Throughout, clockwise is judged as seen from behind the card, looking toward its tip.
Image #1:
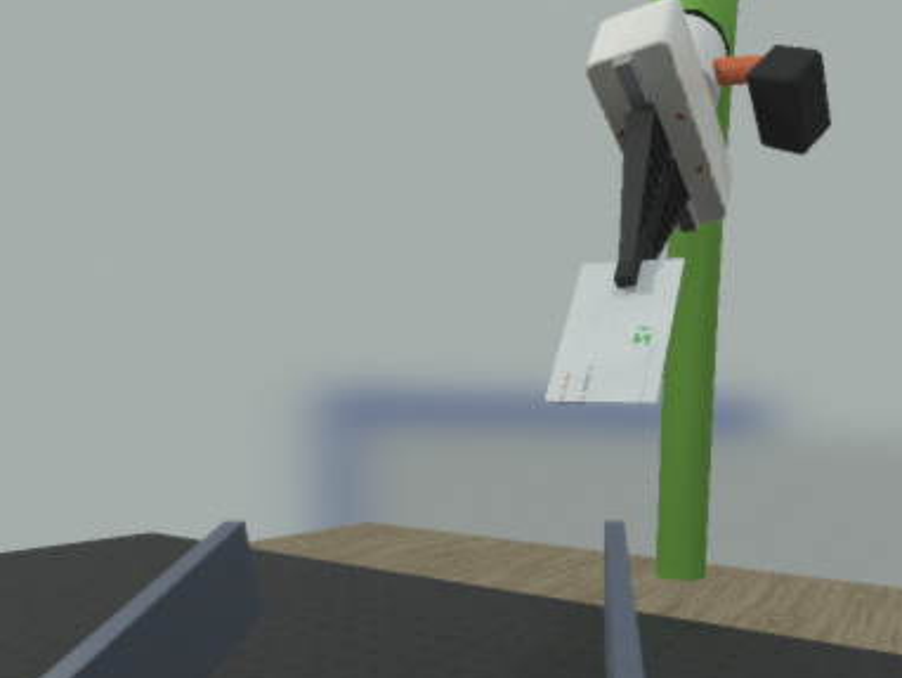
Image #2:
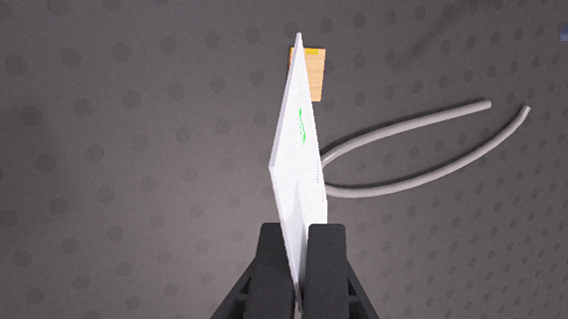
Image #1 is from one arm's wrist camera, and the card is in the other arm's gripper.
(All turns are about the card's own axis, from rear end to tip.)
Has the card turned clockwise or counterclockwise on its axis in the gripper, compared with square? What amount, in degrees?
8.8 degrees counterclockwise

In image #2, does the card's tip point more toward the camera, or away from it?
away
